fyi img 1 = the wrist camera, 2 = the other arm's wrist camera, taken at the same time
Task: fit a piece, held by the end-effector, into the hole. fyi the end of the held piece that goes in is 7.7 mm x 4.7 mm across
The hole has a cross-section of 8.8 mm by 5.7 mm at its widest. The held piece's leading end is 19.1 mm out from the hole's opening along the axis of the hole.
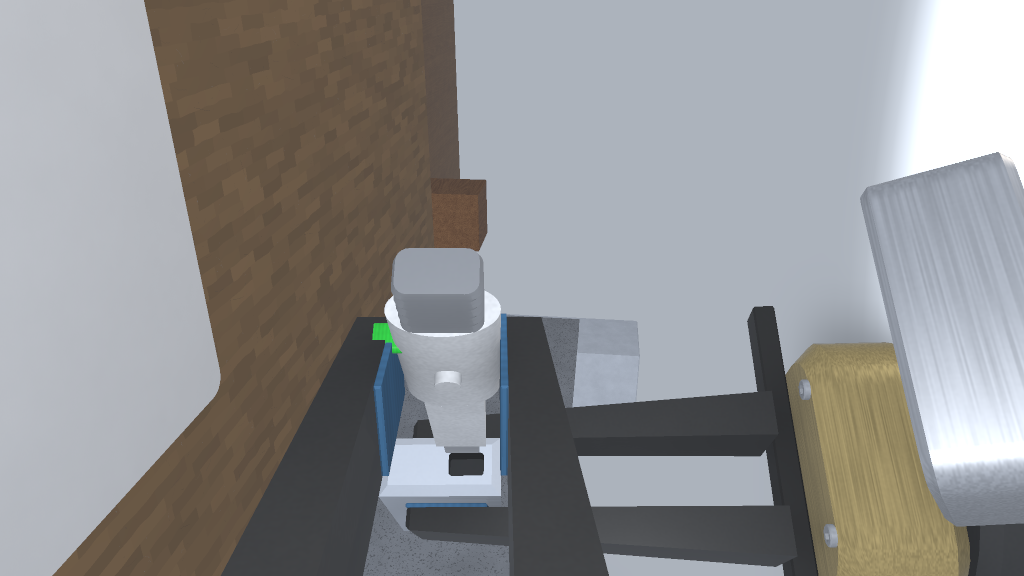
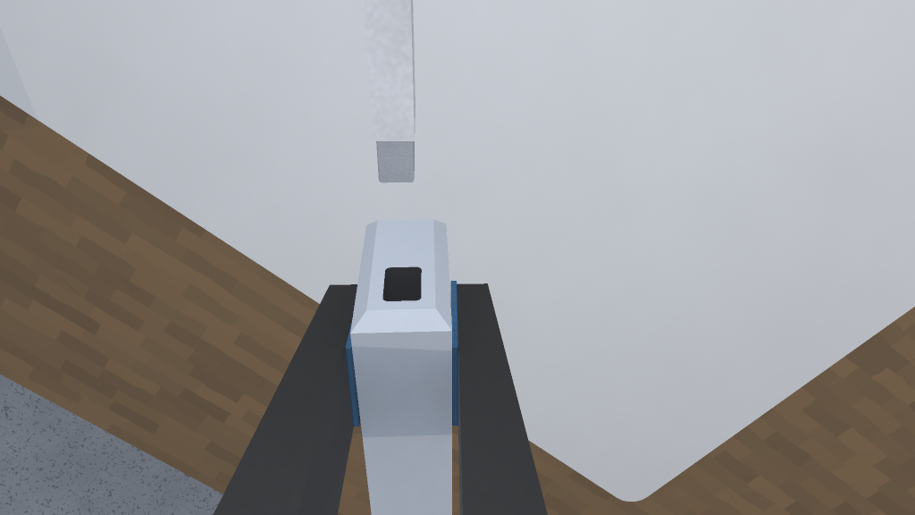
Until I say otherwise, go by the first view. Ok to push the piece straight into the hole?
Yes. It's lined up and straight, so slide it straight in.

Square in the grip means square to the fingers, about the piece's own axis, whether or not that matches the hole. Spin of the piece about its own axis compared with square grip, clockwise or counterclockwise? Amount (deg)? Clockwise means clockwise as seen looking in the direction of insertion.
0°
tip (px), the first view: (462, 443)
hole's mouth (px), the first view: (466, 464)
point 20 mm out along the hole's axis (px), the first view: (462, 442)
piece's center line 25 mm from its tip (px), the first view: (457, 407)
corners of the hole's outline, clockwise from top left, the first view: (448, 452), (483, 452), (483, 475), (448, 475)
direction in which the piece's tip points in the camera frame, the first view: [-0.02, 0.47, 0.88]
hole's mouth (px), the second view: (402, 283)
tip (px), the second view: (397, 170)
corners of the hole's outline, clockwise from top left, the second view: (385, 267), (421, 266), (421, 300), (382, 301)
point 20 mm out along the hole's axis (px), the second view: (396, 164)
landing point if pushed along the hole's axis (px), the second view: (403, 283)
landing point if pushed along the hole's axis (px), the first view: (466, 463)
